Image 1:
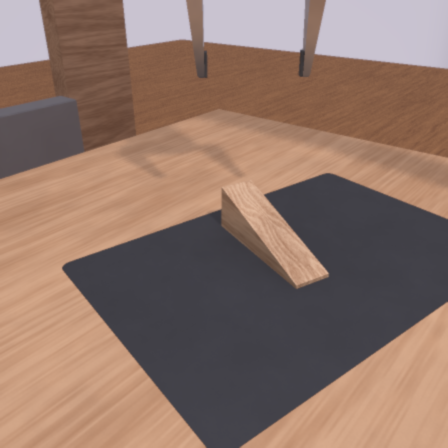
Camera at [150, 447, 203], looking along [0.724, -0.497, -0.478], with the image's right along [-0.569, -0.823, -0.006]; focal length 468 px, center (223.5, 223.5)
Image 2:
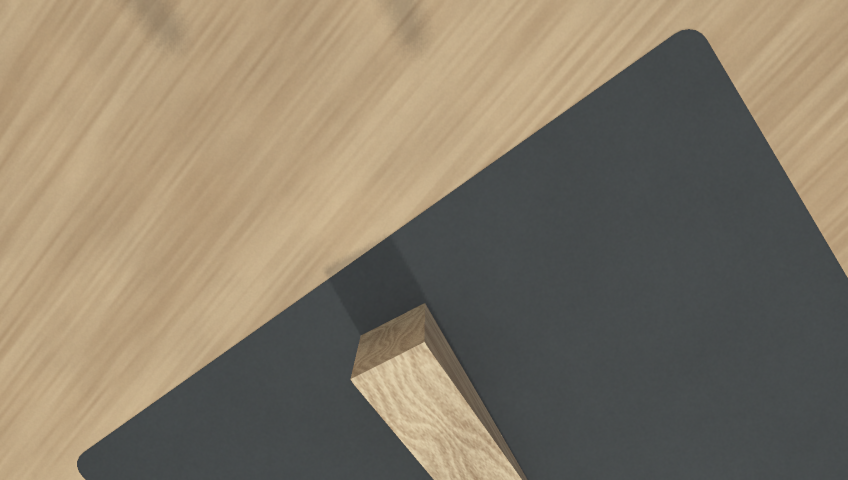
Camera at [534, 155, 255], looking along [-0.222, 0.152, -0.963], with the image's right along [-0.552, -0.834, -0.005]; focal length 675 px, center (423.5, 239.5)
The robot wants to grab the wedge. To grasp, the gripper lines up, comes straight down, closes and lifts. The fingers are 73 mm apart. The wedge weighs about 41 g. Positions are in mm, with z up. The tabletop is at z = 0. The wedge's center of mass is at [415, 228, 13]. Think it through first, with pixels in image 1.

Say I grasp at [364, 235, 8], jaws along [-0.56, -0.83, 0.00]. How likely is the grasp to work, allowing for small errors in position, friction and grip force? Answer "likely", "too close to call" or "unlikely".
Open fingertips: [246, 263] and [343, 262]
Their height above the table: 8 mm
Way in: clear.
The fingers overlap it by 5 mm from their tips.
They meet a corner or a slope.
That's too steep for friction to hold.
Answer: unlikely
